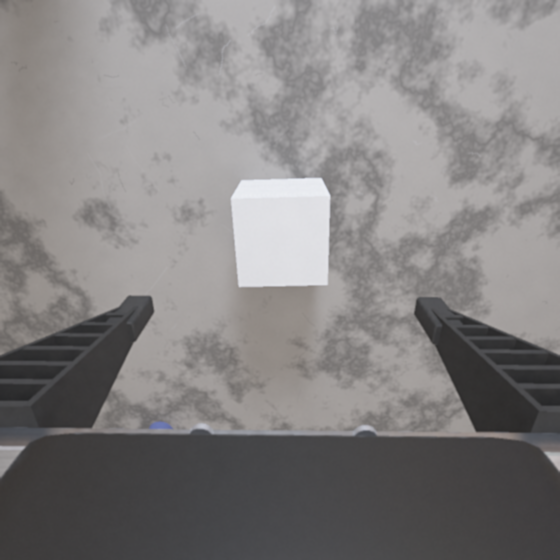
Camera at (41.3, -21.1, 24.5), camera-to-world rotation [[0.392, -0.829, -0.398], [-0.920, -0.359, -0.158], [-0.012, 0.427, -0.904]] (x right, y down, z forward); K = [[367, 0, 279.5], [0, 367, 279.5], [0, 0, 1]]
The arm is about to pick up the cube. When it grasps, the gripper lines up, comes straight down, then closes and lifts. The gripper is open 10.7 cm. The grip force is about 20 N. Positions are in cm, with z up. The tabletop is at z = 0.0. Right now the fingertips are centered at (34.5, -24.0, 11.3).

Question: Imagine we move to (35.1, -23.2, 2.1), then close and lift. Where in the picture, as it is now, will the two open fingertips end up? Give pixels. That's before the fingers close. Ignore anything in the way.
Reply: (191, 220) and (362, 220)

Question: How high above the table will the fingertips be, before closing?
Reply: 2.1 cm

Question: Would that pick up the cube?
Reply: Yes

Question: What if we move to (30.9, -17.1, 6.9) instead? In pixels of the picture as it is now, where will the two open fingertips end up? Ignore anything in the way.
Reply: (37, 271) and (239, 273)

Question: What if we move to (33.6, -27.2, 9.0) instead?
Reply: (228, 318) and (447, 320)
